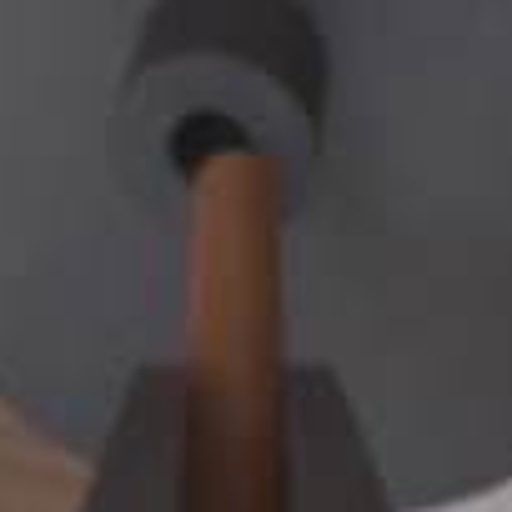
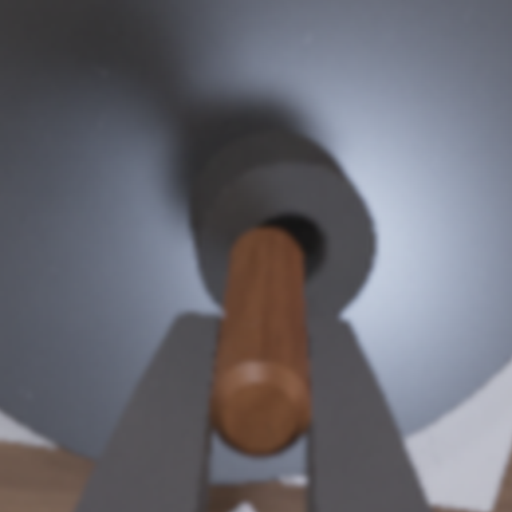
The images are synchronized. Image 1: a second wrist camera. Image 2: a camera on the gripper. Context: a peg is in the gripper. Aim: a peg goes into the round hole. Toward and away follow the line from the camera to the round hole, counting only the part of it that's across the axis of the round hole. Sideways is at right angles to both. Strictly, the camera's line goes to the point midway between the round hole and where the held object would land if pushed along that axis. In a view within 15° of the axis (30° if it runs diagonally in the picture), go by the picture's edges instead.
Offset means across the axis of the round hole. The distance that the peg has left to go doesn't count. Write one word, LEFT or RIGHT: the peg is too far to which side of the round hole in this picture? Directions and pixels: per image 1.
RIGHT
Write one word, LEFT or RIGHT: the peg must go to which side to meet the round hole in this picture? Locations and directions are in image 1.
LEFT
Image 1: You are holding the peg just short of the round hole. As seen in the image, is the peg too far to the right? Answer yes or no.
Yes
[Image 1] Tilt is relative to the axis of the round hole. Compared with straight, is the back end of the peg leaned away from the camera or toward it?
Away from the camera
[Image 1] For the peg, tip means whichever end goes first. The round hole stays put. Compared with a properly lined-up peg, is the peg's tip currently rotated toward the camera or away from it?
The tip is rotated 3° toward the camera.
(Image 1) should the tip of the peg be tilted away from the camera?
yes
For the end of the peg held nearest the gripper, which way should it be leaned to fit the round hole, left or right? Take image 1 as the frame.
left
